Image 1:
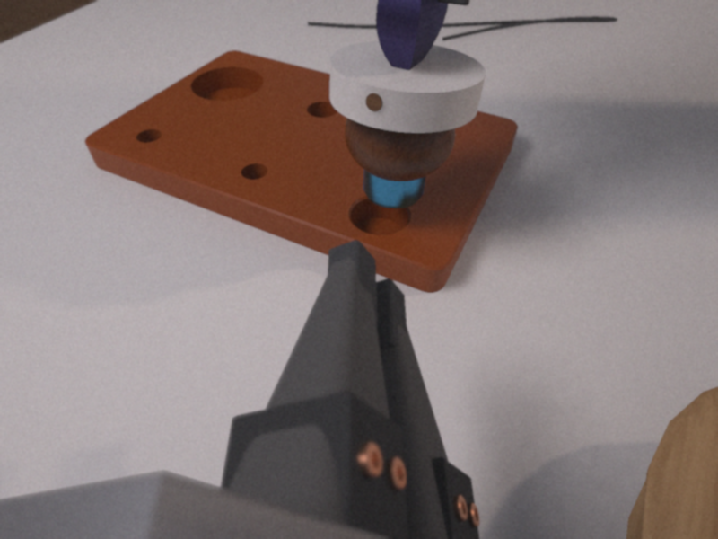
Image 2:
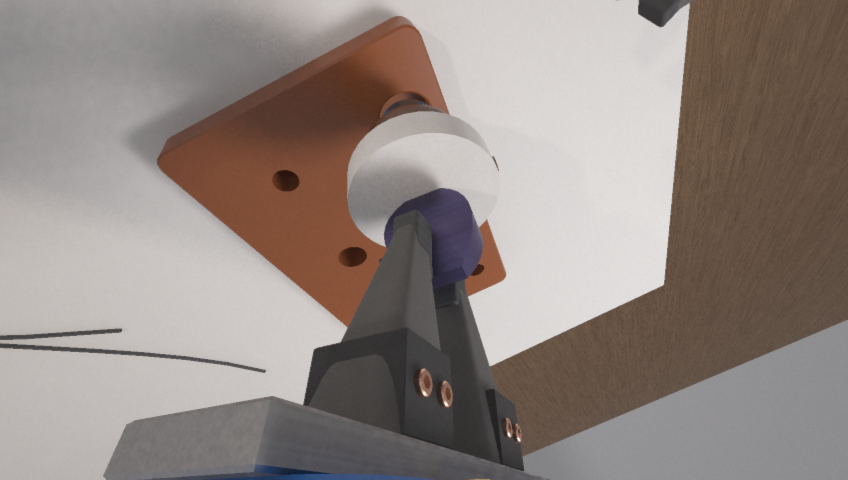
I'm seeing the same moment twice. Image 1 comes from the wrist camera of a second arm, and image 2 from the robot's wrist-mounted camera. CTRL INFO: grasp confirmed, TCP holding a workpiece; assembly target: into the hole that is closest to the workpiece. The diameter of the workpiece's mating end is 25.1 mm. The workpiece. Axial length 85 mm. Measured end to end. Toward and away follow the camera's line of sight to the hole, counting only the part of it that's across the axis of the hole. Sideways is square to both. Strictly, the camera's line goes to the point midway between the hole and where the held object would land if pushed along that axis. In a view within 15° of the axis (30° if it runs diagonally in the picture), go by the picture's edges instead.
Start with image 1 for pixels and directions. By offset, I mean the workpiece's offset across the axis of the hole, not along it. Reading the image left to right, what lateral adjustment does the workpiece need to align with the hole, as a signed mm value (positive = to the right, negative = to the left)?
-5 mm
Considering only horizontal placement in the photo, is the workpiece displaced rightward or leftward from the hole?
It's displaced rightward.
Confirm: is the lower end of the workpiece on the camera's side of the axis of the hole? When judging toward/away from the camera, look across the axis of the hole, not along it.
yes
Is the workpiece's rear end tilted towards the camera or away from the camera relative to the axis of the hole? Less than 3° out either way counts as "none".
away
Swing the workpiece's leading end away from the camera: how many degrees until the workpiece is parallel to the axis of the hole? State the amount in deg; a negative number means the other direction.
6.6
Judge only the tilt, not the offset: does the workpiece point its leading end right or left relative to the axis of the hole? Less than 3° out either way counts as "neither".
neither
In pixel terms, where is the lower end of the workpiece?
(392, 193)
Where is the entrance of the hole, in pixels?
(379, 213)
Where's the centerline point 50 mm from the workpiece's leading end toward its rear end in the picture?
(407, 68)
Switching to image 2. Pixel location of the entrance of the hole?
(406, 119)
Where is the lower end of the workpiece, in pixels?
(407, 123)
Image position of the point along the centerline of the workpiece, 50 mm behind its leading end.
(424, 197)
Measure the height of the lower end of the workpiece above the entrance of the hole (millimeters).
13 mm
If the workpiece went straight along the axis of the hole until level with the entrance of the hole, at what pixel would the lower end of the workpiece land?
(401, 111)
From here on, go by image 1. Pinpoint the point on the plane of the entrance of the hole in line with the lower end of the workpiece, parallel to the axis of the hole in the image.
(390, 216)
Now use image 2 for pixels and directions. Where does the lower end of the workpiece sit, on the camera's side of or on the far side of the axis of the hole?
camera's side
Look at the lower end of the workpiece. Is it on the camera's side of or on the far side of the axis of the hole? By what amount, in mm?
camera's side, 5 mm
